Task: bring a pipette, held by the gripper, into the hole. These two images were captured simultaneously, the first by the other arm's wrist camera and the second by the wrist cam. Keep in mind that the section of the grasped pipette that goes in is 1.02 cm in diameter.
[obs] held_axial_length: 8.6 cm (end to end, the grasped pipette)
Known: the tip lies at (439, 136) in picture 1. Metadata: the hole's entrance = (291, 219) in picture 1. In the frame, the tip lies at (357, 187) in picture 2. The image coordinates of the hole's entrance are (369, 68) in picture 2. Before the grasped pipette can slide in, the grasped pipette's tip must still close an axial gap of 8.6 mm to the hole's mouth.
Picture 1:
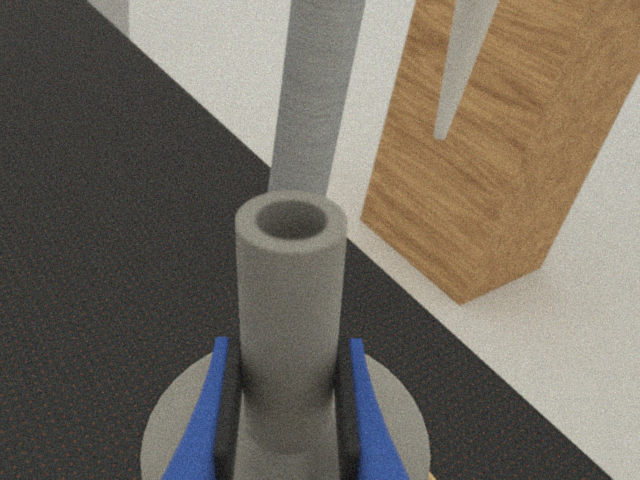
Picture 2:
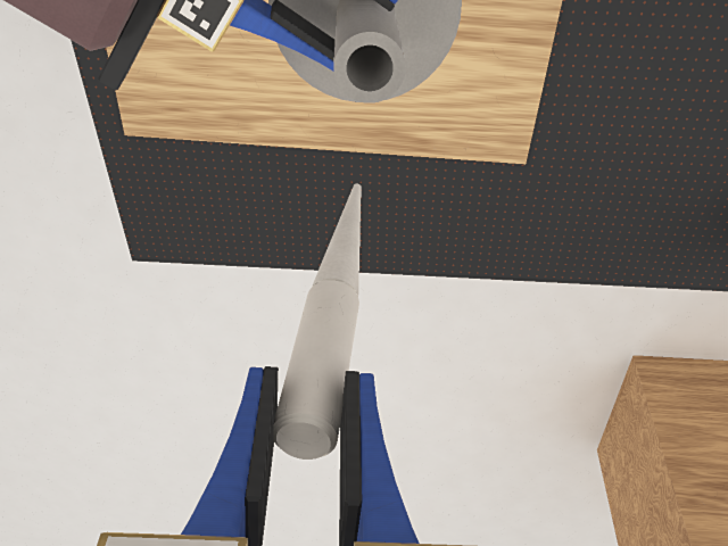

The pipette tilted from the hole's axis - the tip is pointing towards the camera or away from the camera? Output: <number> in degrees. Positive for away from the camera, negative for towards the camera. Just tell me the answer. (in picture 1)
4.6

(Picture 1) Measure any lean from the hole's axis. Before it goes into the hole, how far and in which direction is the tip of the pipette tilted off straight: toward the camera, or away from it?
4.6° away from the camera

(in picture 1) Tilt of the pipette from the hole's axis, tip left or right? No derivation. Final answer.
Left

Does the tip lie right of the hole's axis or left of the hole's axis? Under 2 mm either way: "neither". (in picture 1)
Right

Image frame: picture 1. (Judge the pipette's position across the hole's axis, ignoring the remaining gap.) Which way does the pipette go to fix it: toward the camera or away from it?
Toward the camera, 17.3 mm.

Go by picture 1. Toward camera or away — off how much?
17.3 mm away from the camera.
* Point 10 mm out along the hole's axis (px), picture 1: (292, 163)
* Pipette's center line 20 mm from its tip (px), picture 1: (471, 21)
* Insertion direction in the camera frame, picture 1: [-0.04, 0.81, 0.58]
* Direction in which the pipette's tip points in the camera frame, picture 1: [-0.11, 0.75, 0.65]
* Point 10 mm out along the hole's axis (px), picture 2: (370, 82)
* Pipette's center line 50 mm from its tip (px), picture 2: (332, 304)
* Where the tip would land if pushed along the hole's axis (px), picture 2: (356, 172)
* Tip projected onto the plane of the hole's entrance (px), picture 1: (431, 179)
